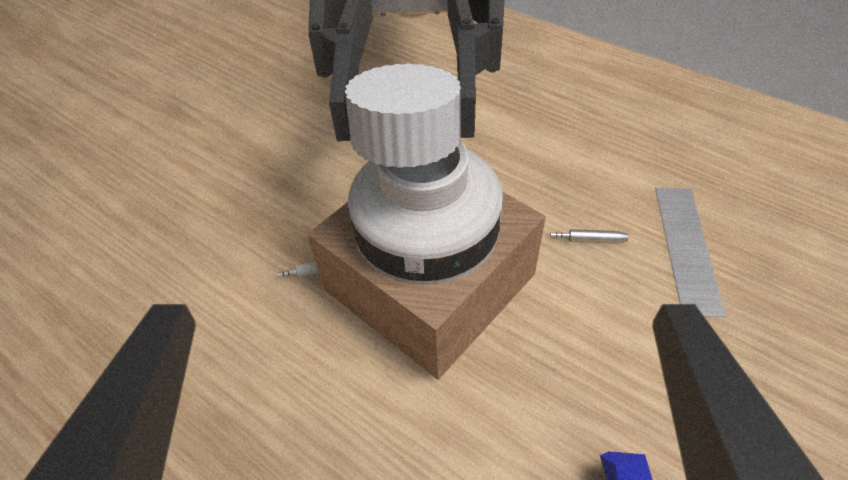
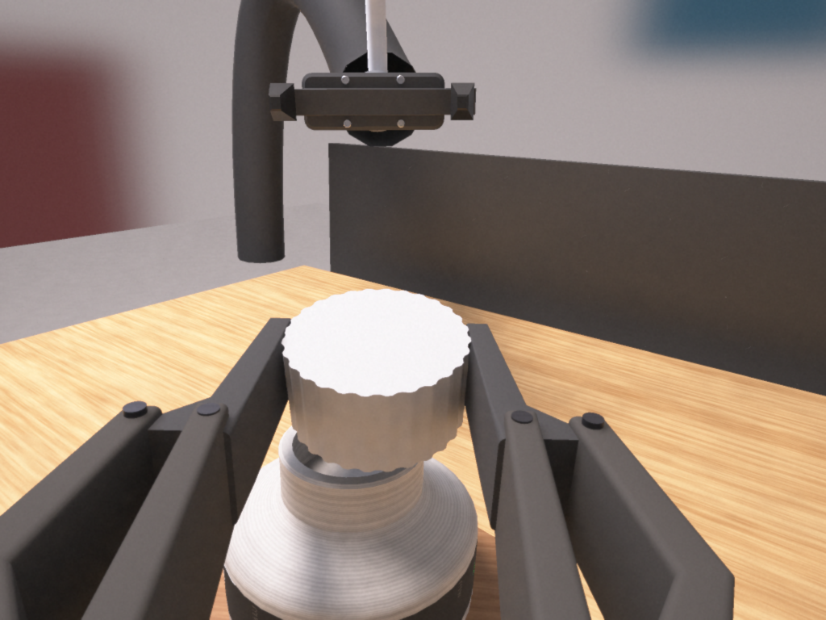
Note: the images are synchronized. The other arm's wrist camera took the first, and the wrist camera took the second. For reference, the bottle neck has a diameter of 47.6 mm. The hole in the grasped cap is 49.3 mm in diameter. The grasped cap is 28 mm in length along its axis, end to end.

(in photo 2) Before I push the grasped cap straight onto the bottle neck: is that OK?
Not yet. Tilt the grasped cap's tail end 12° to the far side, pivoting on its leading end. Shift the grasped cap 8.2 mm left. Then guide it straight on.
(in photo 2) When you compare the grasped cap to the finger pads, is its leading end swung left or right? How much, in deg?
right, 1°
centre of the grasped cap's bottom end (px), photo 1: (405, 138)
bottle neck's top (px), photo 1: (422, 156)
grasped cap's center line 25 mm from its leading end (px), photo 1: (403, 91)
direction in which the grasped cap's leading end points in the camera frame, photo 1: [0.02, 0.77, 0.63]
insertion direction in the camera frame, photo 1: [0.04, 0.62, 0.78]
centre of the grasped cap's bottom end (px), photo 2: (378, 405)
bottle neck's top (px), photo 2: (352, 440)
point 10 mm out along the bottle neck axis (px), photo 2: (352, 413)
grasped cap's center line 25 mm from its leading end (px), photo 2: (377, 341)
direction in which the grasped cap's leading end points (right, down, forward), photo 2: [-0.02, 0.85, 0.52]
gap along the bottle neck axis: 12.9 mm
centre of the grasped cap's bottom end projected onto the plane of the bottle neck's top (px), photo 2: (377, 440)
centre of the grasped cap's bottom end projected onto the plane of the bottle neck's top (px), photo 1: (407, 157)
